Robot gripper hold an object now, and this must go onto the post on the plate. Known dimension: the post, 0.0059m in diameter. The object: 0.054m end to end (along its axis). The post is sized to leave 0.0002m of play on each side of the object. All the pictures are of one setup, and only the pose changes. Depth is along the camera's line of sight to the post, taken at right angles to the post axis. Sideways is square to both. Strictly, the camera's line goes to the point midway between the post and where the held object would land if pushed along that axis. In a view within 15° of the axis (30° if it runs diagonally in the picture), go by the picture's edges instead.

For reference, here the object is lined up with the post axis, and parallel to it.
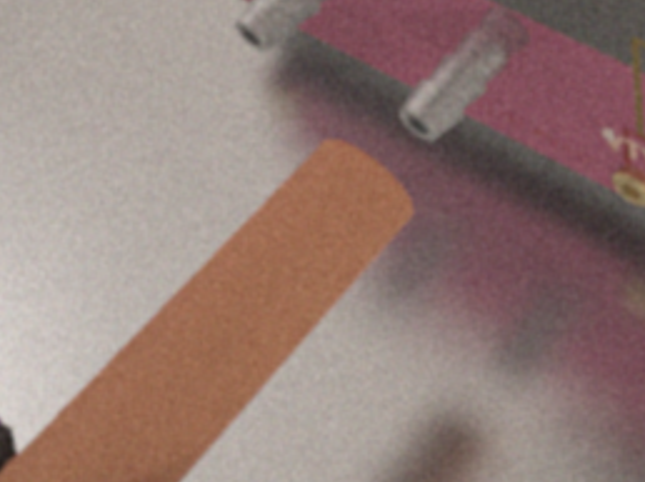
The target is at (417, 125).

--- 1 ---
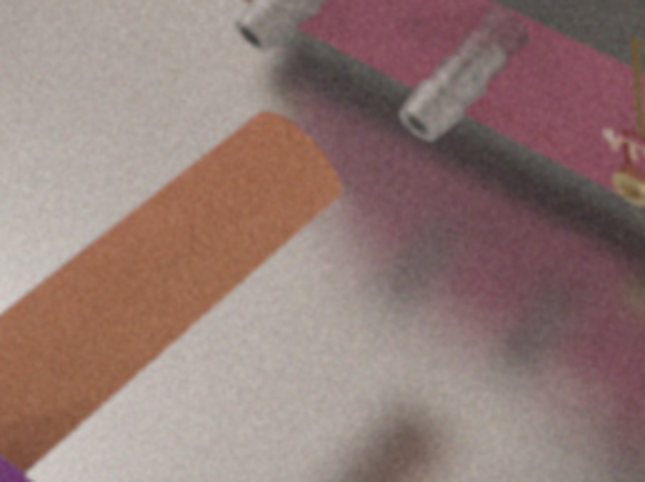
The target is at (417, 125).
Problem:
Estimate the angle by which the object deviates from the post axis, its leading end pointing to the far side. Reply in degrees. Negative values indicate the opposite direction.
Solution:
2
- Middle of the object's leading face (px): (300, 153)
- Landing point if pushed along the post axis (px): (364, 88)

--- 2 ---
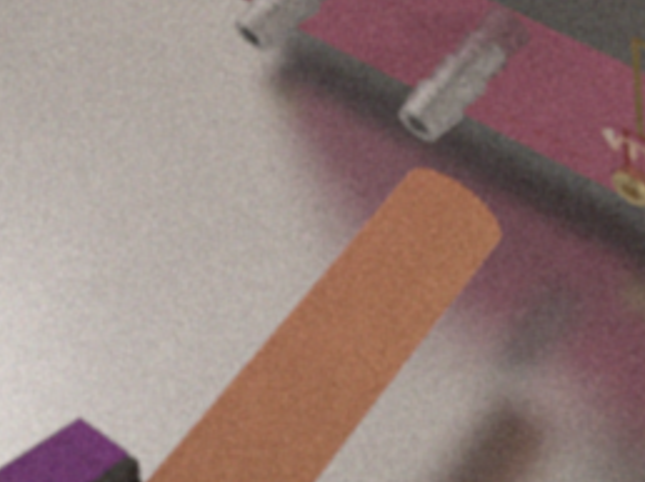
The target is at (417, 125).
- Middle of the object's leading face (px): (456, 204)
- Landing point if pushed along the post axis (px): (479, 176)
